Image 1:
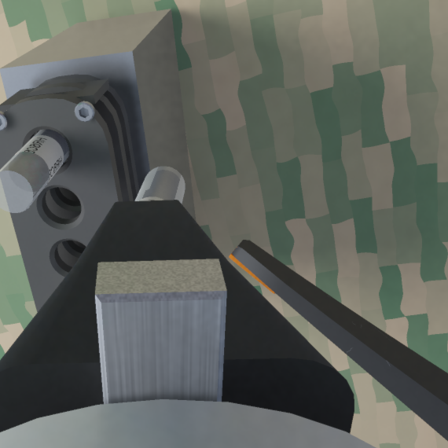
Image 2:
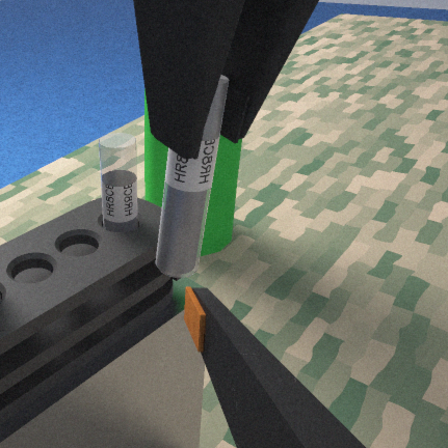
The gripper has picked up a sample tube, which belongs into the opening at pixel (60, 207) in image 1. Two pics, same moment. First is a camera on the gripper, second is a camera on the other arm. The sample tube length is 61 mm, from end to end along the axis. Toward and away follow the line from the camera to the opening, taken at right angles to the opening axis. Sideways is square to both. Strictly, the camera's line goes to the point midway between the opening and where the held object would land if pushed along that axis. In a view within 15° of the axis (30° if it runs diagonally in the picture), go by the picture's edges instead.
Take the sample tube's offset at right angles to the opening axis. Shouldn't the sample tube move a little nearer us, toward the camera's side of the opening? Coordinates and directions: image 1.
No
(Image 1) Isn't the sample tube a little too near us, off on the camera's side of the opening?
Yes
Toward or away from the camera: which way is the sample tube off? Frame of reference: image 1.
Toward the camera
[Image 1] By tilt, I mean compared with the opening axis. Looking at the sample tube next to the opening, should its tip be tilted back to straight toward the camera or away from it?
Its tip should be tilted back toward the camera.
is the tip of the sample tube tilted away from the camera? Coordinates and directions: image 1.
yes
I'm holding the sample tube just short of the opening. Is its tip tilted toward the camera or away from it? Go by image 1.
Away from the camera.
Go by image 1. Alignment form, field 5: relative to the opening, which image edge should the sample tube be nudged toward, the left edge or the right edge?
Left edge
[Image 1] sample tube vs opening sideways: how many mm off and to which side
28 mm, right
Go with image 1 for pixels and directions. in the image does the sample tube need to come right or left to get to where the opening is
left
